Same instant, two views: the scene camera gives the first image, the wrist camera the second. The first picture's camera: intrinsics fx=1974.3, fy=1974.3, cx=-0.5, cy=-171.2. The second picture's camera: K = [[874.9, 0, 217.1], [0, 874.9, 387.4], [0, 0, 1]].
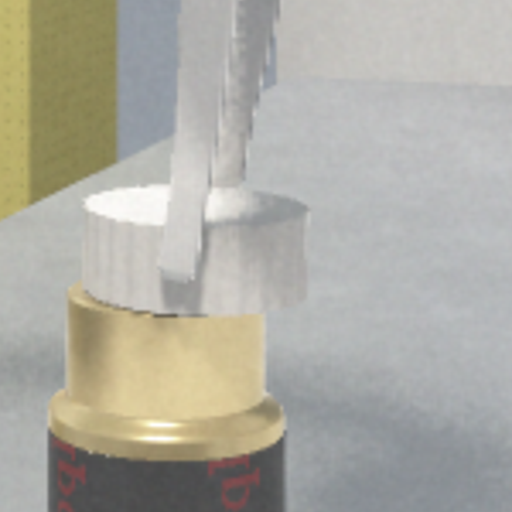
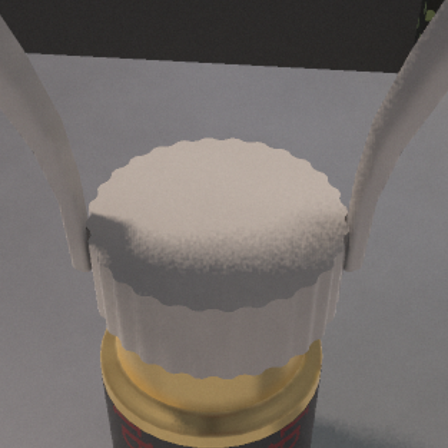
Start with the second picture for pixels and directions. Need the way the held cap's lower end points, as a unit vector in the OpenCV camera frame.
[0.00, 0.62, 0.78]
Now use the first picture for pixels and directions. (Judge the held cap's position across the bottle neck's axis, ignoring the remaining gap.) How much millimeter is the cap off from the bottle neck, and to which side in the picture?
5.8 mm to the right
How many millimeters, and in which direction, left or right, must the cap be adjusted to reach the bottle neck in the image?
5.8 mm, left
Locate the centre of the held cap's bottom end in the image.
(194, 288)
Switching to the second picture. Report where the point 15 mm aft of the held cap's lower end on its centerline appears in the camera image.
(217, 223)
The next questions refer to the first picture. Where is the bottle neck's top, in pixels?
(165, 290)
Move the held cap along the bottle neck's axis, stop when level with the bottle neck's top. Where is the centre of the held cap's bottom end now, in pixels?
(194, 290)
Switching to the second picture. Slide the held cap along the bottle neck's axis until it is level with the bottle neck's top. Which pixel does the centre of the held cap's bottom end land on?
(217, 287)
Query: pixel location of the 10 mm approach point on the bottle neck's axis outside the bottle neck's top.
(210, 225)
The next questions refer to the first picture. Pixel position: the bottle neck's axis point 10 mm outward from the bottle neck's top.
(165, 239)
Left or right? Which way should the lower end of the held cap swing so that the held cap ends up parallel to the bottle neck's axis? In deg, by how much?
Right, 0.6 degrees
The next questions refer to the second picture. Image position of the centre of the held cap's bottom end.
(217, 286)
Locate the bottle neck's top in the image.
(210, 266)
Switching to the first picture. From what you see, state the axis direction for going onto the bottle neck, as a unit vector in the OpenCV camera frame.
[0.00, 1.00, -0.01]
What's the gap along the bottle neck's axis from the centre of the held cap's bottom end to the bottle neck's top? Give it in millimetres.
0.4 mm
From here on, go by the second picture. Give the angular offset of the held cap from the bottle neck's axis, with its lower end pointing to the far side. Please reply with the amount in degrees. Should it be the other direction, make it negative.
0.7
